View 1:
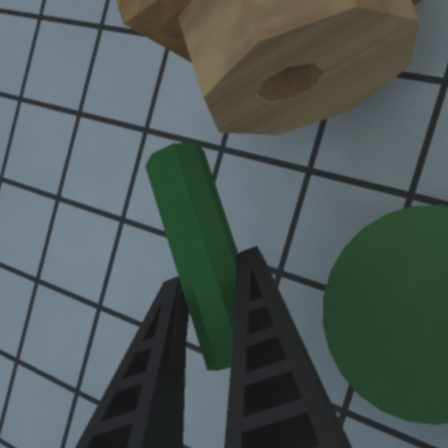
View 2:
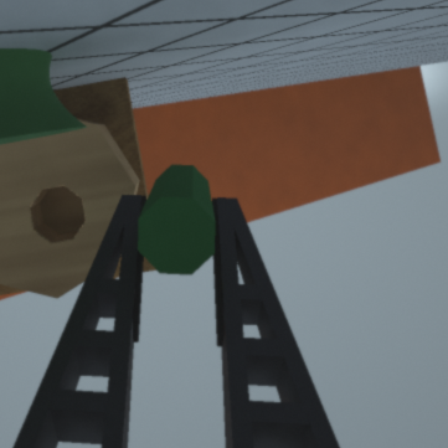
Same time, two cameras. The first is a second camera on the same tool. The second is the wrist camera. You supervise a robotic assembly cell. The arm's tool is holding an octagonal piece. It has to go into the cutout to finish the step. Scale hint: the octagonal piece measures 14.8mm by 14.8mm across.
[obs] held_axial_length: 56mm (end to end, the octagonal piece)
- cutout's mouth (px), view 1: [290, 84]
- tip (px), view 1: [174, 157]
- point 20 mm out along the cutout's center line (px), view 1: [317, 159]
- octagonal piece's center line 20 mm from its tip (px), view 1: [196, 226]
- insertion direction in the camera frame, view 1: [-0.29, -0.93, 0.21]
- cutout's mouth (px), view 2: [57, 214]
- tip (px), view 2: [181, 190]
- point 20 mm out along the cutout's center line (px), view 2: [42, 225]
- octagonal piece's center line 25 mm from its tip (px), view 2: [179, 207]
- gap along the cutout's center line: 2 mm
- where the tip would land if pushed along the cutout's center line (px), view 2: [181, 190]
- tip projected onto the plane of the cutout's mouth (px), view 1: [172, 151]

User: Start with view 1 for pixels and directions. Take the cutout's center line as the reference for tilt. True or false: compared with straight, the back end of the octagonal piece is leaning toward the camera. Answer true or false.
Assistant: true

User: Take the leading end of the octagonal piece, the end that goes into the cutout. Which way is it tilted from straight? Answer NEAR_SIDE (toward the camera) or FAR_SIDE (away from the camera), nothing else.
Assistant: FAR_SIDE

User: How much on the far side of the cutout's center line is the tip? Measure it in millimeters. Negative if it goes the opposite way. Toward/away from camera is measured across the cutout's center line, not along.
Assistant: 15
